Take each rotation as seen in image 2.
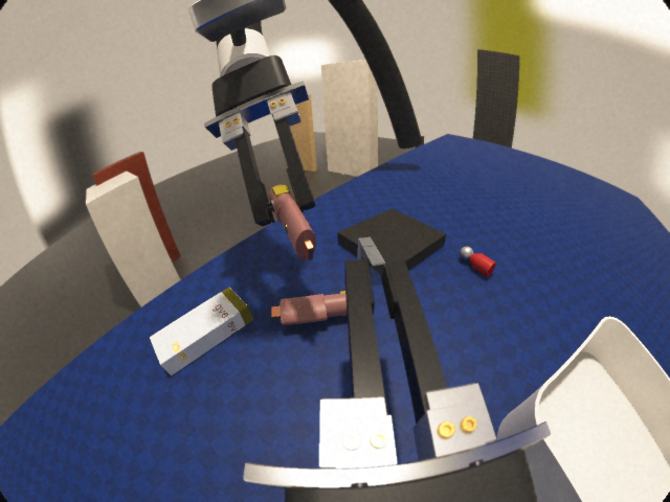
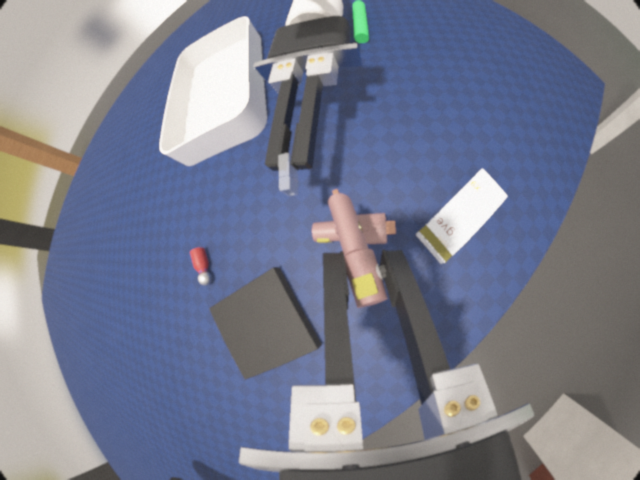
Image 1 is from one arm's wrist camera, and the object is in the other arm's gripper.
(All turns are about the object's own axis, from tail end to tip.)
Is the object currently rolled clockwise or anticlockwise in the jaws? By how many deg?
Anticlockwise, 20.2°
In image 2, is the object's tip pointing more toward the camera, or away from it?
Away
